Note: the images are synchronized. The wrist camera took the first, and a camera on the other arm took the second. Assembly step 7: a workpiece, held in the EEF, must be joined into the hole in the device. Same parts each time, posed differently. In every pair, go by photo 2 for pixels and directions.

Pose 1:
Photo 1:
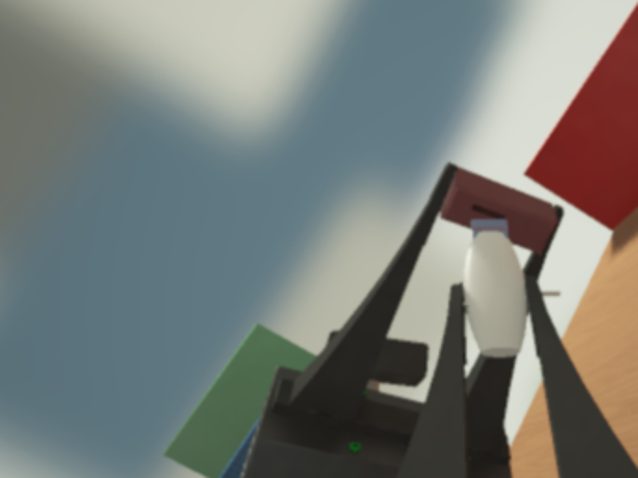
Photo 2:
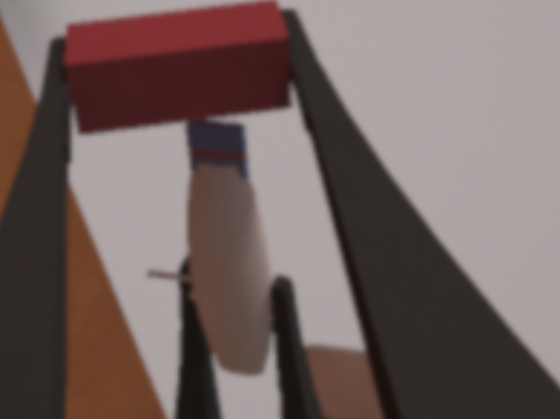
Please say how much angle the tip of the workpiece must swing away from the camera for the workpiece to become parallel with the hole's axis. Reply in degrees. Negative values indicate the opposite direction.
-1
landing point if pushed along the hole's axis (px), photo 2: (211, 94)
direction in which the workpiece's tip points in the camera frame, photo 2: [-0.08, -0.86, -0.51]
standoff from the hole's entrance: 6.9 mm

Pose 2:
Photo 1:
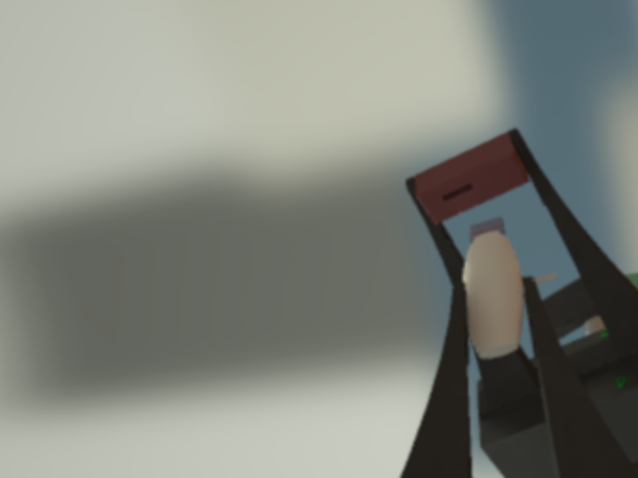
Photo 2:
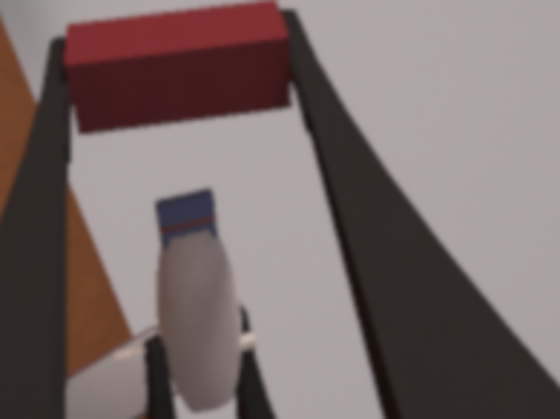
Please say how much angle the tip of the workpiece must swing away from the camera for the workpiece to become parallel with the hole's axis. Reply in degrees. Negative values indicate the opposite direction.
5
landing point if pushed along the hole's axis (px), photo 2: (172, 111)
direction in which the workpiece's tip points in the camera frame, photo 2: [-0.06, -0.80, -0.59]
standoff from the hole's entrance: 20.7 mm

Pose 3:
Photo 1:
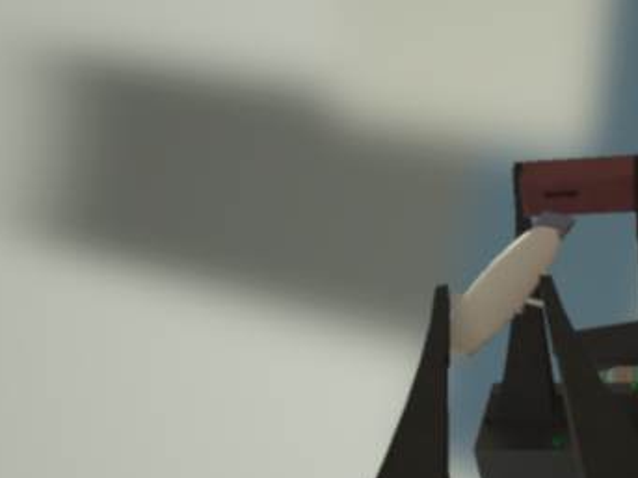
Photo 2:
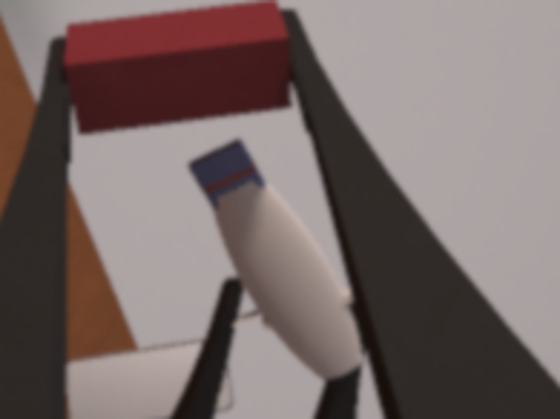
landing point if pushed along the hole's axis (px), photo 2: (208, 99)
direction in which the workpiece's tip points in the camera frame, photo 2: [-0.41, -0.77, -0.49]
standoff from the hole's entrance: 12.7 mm

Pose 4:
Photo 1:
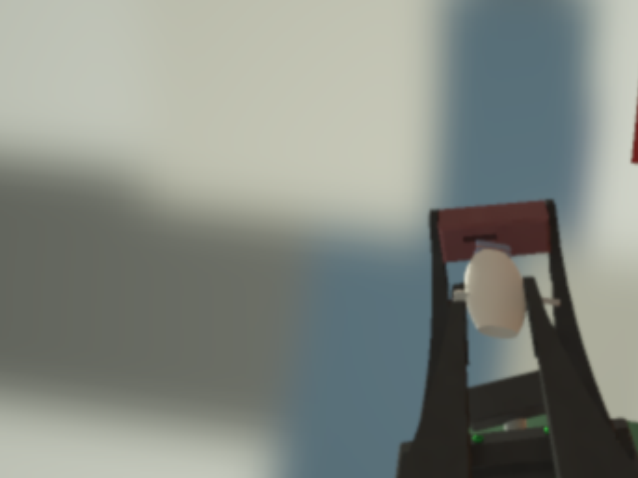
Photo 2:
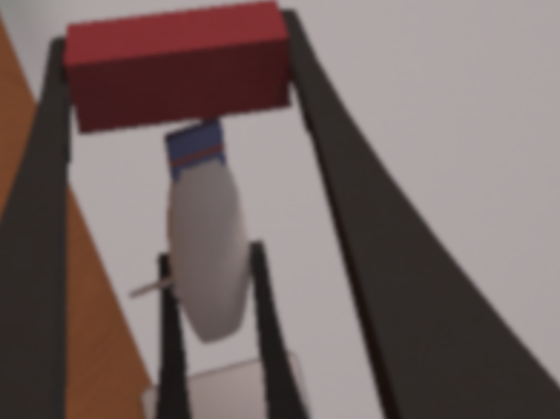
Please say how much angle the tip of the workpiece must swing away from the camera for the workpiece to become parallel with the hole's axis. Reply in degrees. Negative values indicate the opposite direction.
9
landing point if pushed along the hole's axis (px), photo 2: (188, 96)
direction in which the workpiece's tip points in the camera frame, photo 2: [-0.07, -0.76, -0.64]
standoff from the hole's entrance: 7.4 mm

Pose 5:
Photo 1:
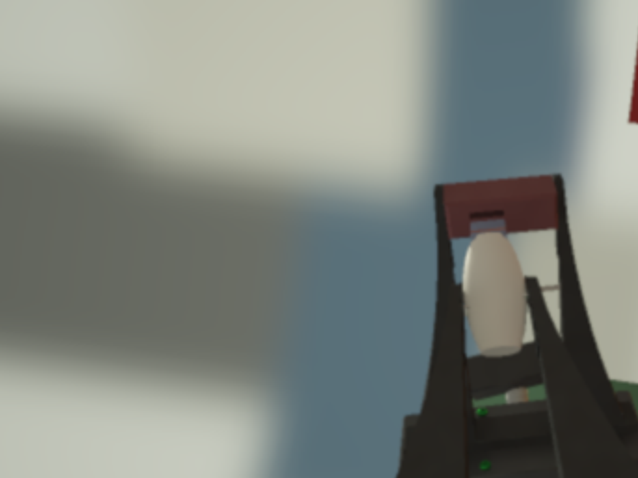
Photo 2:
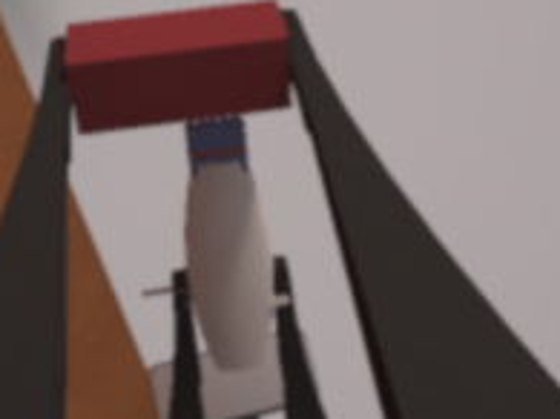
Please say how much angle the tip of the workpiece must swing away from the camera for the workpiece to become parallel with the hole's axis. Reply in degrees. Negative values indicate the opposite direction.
0
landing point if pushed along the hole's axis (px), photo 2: (211, 94)
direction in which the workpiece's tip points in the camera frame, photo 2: [-0.07, -0.85, -0.52]
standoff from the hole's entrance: 6.5 mm

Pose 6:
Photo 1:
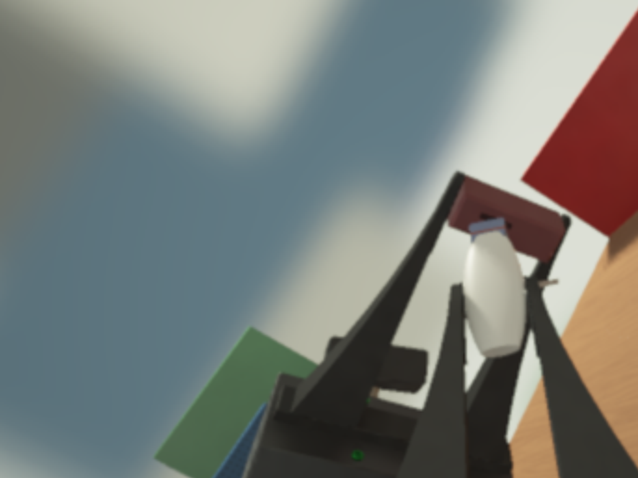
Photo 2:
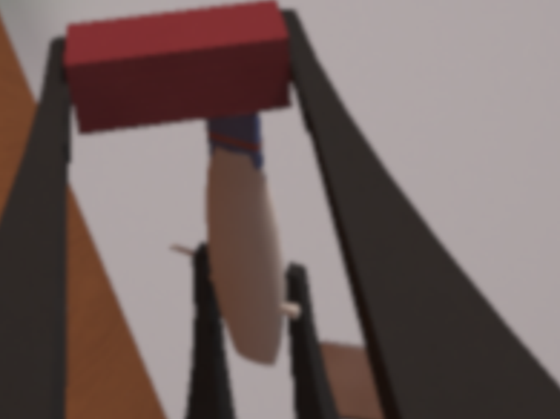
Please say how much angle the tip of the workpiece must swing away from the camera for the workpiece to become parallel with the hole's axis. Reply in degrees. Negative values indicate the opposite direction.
0
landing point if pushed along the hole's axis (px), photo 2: (229, 92)
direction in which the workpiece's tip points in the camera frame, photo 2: [-0.07, -0.85, -0.52]
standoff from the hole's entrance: 4.2 mm
